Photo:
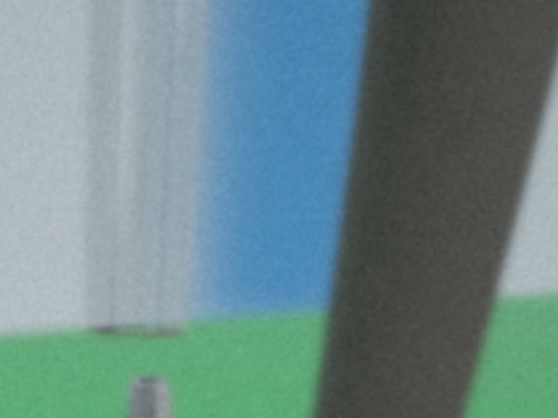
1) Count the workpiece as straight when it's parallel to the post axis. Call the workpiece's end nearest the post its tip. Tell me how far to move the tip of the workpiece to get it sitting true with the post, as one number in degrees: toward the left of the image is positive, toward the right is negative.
-2°
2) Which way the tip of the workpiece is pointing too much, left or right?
It points too much to the left.
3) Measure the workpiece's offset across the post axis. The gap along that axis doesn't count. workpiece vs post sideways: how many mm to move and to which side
1.3 mm, right
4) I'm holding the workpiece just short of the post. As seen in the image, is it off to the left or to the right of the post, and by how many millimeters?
To the left, 1.3 mm
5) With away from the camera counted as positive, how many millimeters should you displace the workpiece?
-10.7 mm
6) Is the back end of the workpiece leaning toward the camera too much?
No
